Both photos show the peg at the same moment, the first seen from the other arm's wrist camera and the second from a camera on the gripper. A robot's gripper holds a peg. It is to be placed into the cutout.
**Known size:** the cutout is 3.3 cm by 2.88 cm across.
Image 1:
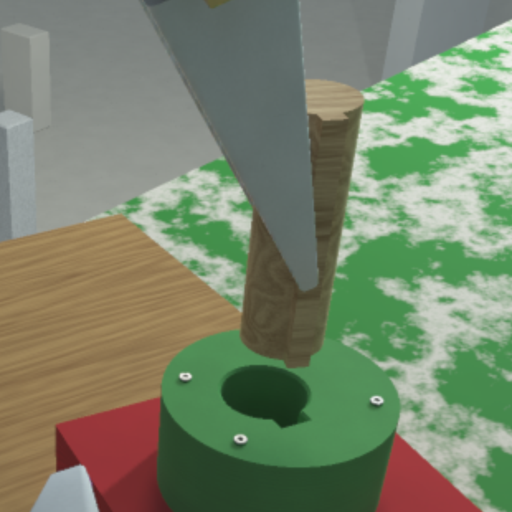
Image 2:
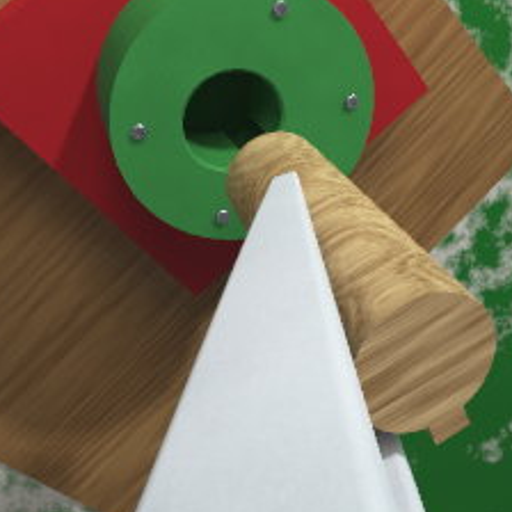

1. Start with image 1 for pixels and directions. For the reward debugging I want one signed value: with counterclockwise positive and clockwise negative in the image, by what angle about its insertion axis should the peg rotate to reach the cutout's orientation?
15.3°

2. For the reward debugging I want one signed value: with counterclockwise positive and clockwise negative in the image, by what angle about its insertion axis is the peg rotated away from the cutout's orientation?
-15.3°

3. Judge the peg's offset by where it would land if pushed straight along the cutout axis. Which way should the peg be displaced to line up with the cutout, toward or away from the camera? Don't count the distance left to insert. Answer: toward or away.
away

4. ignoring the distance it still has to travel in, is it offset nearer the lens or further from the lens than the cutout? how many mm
nearer the lens, 7 mm

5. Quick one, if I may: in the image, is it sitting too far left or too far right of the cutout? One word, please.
right

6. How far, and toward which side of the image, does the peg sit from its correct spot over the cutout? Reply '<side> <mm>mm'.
right 3mm
